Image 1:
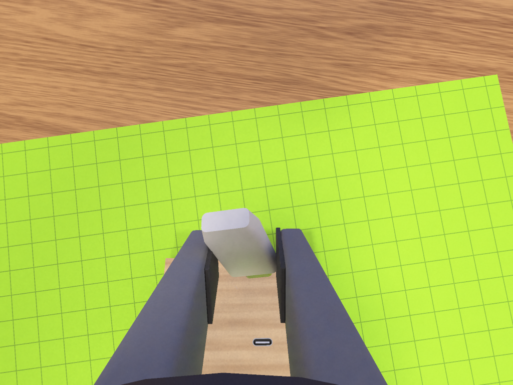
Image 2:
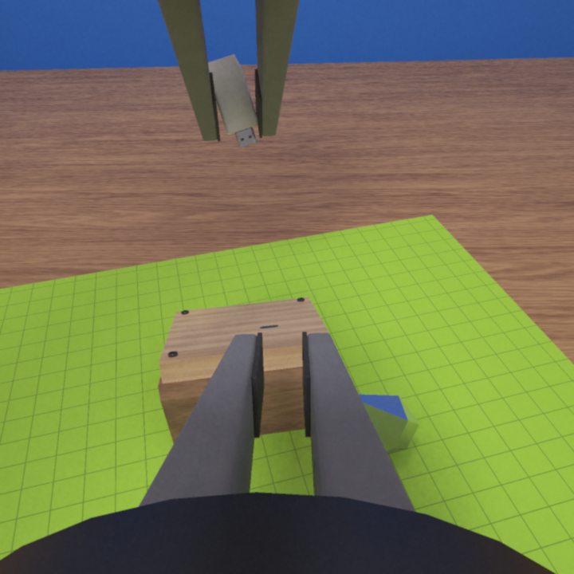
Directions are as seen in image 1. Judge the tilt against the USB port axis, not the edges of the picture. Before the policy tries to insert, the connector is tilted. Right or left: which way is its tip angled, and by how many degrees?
Right, 12.8 degrees

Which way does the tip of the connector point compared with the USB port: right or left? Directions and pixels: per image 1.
Right

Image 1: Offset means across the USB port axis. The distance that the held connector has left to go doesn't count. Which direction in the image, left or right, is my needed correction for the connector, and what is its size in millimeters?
Right, 1.4 mm
